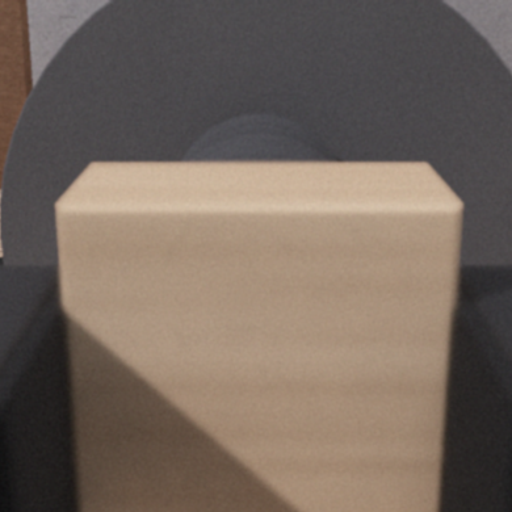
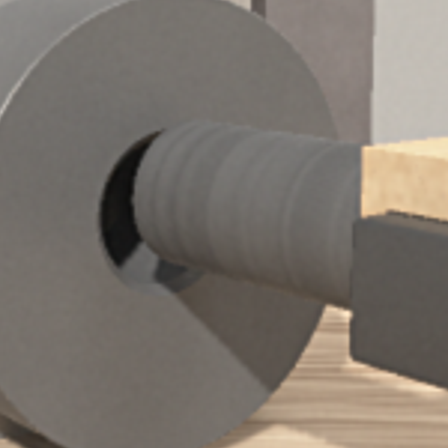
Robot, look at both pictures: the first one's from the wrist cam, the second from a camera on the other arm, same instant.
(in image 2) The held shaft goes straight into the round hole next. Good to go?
No. Tilt the held shaft's tail end 4° toward the viewer, pivoting on its leading end. Move the held shaft 4.7 mm toward the bottom of the picture and 1.6 mm away from the viewer. Then slide it straight in.
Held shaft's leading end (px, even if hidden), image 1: [259, 200]
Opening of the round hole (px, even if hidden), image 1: [262, 224]
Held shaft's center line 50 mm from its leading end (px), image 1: [259, 300]
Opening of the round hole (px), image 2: [167, 213]
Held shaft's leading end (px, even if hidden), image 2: [184, 191]
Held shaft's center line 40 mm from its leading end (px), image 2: [348, 225]
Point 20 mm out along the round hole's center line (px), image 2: [235, 230]
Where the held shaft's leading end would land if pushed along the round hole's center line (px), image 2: [166, 187]
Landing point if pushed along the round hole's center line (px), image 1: [261, 193]
